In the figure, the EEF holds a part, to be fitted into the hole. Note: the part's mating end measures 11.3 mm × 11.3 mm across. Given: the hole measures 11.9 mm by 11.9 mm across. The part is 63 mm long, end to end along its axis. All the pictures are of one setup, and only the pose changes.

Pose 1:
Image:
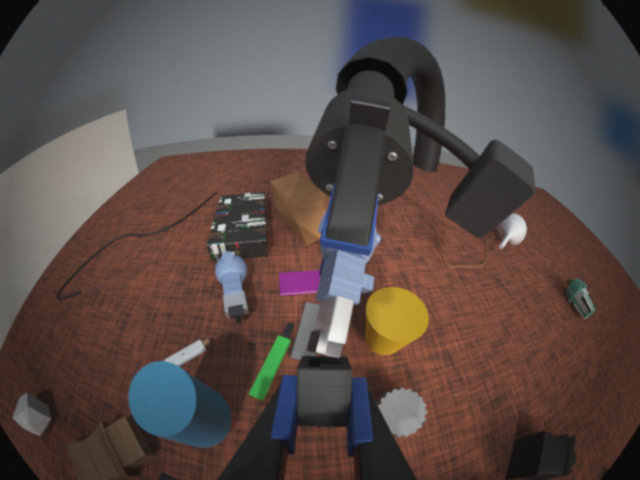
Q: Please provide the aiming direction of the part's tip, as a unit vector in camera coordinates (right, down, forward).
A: [-0.22, 0.86, -0.46]

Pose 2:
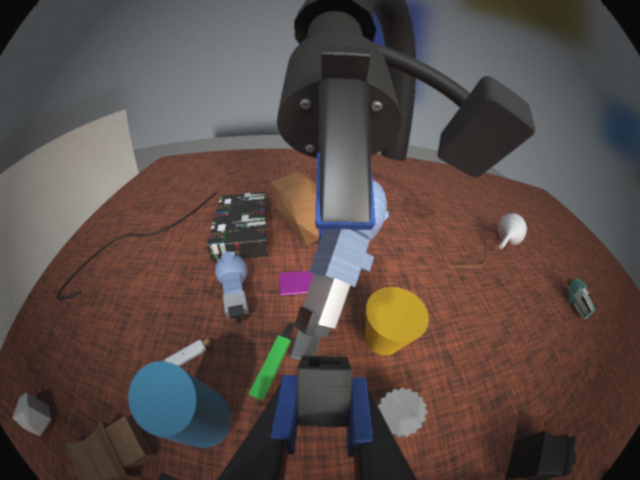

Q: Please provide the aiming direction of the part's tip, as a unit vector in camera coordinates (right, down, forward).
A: [-0.33, 0.92, -0.22]

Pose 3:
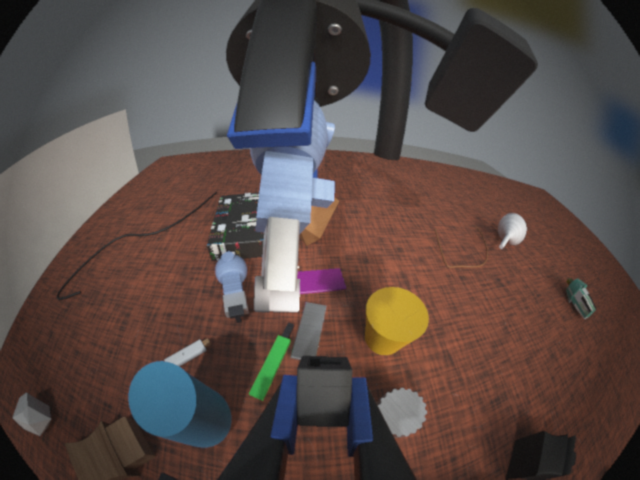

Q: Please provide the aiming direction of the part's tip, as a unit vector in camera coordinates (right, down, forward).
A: [-0.03, 0.98, -0.21]

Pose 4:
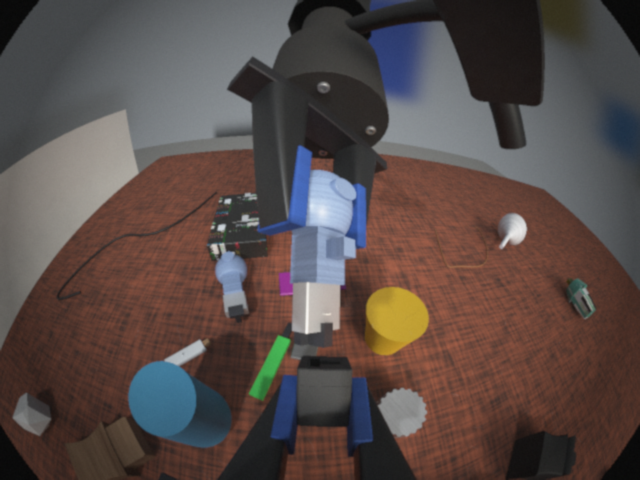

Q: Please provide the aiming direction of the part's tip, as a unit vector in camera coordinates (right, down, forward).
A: [-0.02, 0.97, -0.25]

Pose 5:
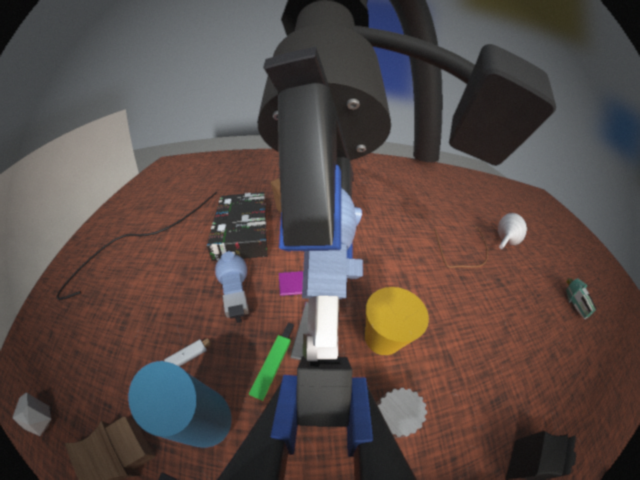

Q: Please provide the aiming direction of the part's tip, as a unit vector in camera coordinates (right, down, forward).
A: [-0.04, 0.95, -0.32]

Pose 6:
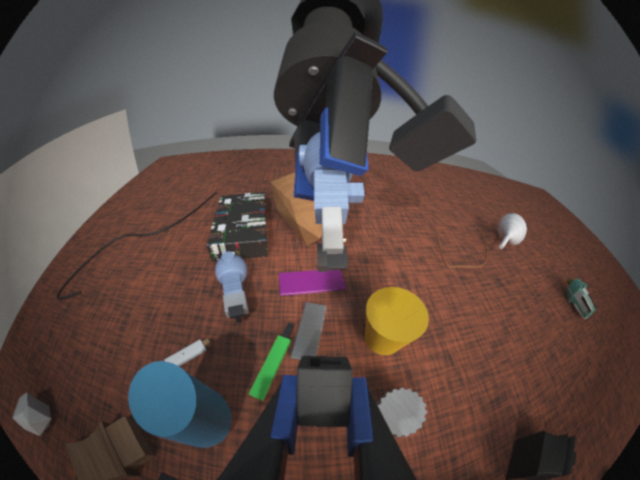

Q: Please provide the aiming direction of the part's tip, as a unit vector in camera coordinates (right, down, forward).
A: [0.01, 0.94, -0.34]

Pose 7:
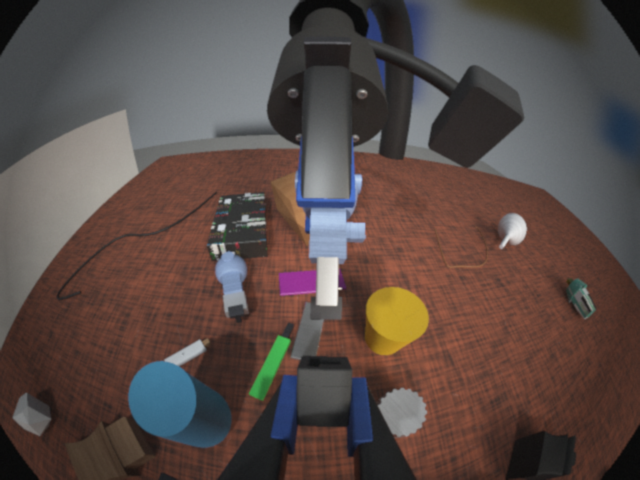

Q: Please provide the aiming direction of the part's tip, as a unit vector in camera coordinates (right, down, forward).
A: [-0.03, 0.97, -0.24]

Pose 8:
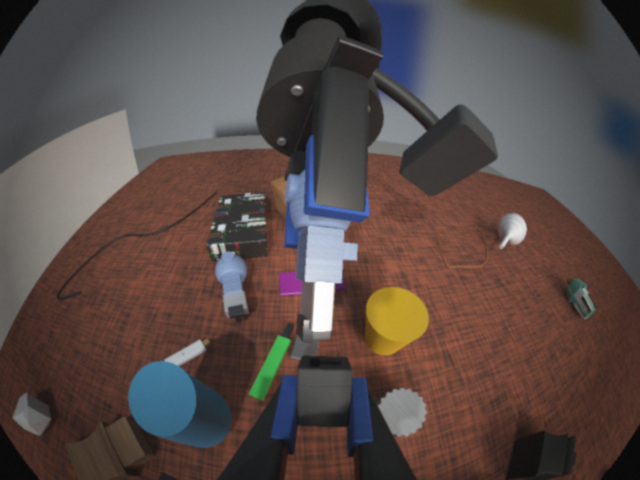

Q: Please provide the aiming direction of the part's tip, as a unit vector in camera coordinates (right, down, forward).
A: [-0.06, 0.99, -0.12]
